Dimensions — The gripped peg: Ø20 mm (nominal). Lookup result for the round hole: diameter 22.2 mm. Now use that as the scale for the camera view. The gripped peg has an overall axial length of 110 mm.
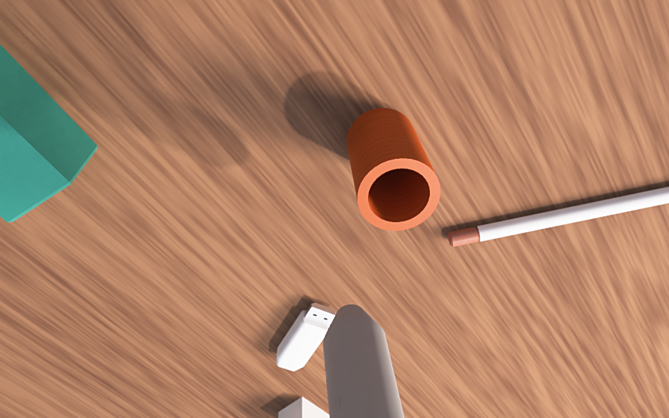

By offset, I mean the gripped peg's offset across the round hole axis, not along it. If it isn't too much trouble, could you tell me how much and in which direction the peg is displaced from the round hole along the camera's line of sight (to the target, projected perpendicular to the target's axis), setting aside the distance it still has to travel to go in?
24.3 mm away from the camera
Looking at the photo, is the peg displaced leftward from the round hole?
Yes
